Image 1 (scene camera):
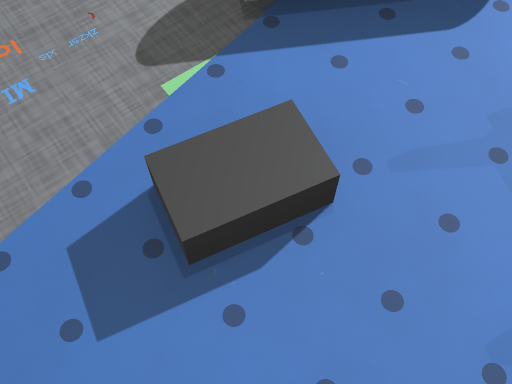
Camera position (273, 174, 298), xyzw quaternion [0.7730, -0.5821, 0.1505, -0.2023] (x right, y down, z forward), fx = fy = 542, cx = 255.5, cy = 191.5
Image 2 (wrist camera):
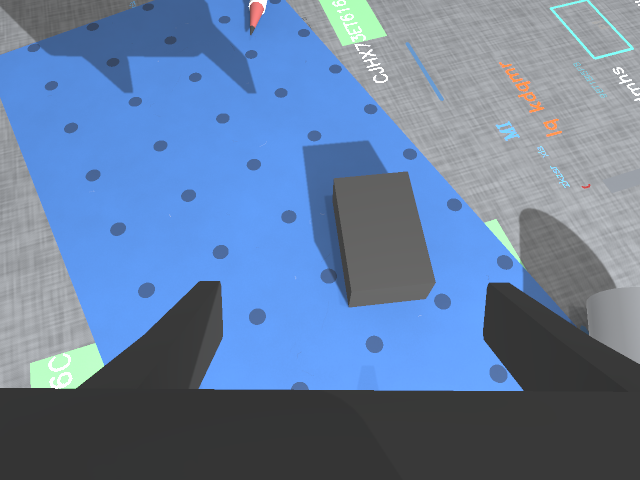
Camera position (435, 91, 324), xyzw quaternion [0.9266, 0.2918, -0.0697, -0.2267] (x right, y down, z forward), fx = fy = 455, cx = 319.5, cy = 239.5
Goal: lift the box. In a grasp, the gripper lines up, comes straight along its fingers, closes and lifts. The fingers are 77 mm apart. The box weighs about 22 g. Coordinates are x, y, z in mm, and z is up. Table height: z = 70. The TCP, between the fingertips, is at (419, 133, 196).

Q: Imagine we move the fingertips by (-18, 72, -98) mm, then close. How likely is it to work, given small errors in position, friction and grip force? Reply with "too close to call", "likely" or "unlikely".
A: too close to call

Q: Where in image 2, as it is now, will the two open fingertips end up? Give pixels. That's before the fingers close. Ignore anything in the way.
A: (315, 247) and (454, 248)

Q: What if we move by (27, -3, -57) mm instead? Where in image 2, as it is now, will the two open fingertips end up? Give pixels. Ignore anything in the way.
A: (297, 400) and (496, 401)

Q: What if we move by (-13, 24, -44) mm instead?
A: (257, 280) and (446, 282)
